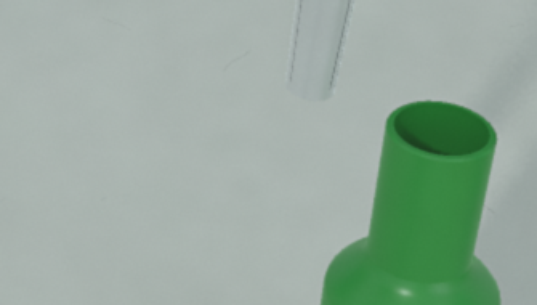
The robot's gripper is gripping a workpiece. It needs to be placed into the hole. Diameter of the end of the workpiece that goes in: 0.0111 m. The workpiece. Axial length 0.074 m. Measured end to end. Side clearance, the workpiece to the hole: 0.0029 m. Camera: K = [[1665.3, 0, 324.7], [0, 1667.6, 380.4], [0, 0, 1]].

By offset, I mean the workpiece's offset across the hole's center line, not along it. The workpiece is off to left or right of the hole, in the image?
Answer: Left
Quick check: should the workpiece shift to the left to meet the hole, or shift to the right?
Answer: It should shift to the right.
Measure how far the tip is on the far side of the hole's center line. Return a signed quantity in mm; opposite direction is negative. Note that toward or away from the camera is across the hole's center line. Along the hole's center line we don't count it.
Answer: 5.4
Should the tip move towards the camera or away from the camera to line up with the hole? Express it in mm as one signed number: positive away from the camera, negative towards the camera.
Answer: -5.4
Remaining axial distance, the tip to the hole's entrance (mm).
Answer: 1.2 mm
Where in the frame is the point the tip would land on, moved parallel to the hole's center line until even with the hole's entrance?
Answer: [309, 93]
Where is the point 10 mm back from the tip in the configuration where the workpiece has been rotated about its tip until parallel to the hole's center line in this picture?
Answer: [316, 36]
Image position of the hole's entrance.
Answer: [441, 129]
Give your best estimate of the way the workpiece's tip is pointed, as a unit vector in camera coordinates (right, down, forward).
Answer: [-0.16, 0.75, 0.64]
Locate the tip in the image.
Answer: [309, 87]
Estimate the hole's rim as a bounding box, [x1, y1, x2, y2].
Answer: [393, 103, 490, 155]
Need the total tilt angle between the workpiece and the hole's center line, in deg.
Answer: 3
